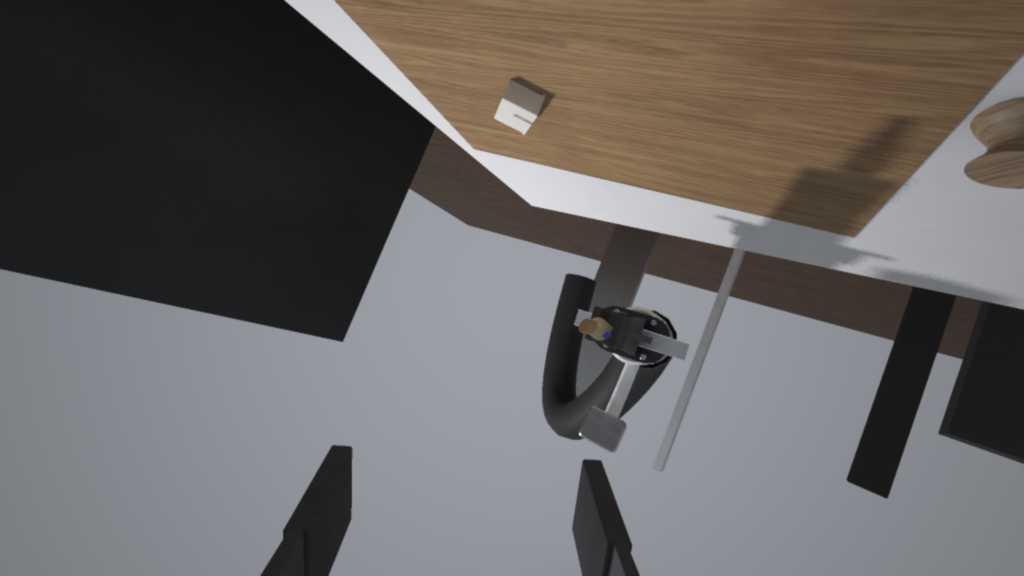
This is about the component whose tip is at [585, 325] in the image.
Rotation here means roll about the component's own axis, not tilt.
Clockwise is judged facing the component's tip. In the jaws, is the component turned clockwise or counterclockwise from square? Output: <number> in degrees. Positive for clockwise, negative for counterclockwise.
25

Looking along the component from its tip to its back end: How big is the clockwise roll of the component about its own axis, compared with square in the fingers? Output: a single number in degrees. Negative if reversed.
25

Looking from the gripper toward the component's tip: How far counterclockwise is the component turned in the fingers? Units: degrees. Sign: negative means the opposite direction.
25

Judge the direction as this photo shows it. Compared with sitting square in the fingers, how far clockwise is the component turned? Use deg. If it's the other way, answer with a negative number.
25
